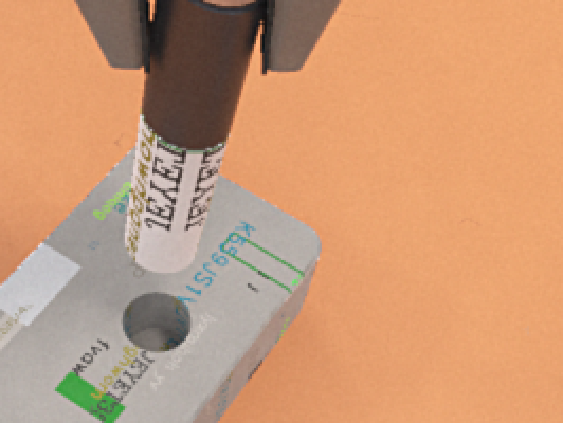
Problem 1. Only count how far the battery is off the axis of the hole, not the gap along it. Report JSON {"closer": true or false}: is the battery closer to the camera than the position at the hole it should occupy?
{"closer": false}
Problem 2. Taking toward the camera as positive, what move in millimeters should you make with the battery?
5.7 mm
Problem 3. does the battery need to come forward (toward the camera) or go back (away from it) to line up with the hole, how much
forward, 5.7 mm
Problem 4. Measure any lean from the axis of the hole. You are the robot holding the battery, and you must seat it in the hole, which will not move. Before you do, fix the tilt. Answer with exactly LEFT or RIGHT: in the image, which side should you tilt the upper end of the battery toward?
LEFT
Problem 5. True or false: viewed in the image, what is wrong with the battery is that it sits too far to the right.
True
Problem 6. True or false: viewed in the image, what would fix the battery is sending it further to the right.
False
